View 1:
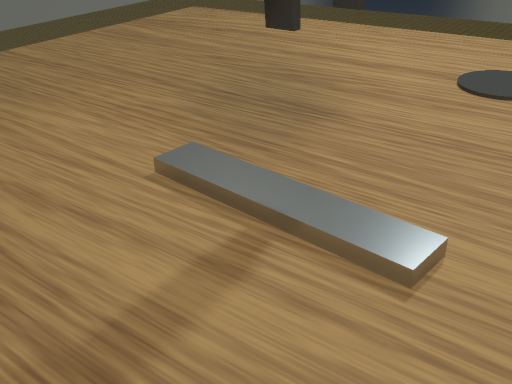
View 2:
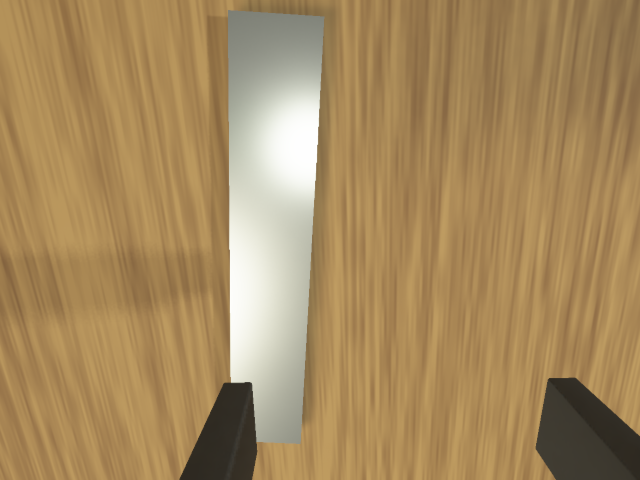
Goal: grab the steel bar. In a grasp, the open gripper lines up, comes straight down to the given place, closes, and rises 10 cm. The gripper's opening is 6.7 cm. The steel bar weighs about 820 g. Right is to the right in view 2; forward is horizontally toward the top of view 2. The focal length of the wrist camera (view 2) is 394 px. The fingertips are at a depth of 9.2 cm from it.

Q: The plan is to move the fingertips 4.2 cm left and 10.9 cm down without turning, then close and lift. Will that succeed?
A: Yes

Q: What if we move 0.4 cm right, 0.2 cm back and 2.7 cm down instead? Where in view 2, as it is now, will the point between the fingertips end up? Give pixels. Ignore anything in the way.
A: (392, 357)

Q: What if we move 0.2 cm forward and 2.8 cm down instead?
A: (380, 345)
